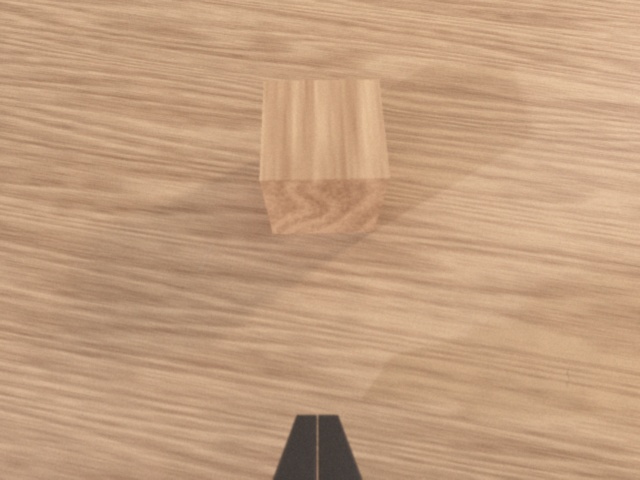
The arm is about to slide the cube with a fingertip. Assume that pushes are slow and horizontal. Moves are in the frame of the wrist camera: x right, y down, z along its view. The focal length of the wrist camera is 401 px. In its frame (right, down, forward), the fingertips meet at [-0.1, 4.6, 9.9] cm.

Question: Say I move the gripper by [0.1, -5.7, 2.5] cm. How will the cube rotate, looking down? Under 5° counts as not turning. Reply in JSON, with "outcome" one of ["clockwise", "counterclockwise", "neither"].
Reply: {"outcome": "neither"}

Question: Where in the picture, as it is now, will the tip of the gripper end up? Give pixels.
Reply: [321, 205]

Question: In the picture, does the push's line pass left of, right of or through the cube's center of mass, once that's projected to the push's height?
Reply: Through it

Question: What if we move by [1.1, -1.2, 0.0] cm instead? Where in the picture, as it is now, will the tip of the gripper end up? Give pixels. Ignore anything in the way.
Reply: [361, 378]
